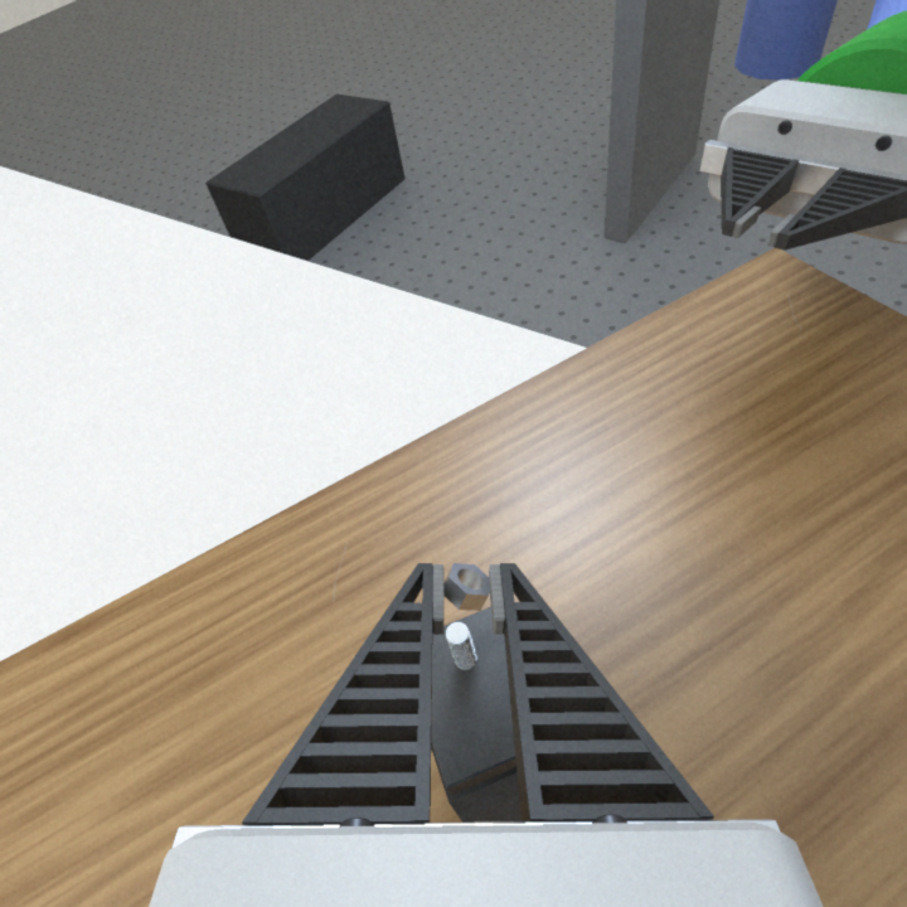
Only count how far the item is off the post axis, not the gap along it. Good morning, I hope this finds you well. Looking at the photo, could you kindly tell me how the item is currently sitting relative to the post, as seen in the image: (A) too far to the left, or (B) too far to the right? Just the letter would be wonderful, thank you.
B
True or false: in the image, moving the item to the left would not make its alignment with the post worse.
True
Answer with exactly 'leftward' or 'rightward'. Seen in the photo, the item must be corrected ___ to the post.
leftward
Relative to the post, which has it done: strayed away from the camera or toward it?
away
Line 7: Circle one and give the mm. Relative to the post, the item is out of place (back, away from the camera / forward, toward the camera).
Back, away from the camera, 0.9 mm
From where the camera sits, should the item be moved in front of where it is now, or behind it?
in front
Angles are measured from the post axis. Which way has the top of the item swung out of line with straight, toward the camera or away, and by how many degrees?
Away from the camera, 14°
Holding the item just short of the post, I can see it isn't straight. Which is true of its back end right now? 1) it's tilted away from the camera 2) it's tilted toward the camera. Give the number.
1
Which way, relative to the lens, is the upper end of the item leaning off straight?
Away from the lens
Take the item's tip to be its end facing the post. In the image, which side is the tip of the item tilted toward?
Left
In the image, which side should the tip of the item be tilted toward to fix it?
Right
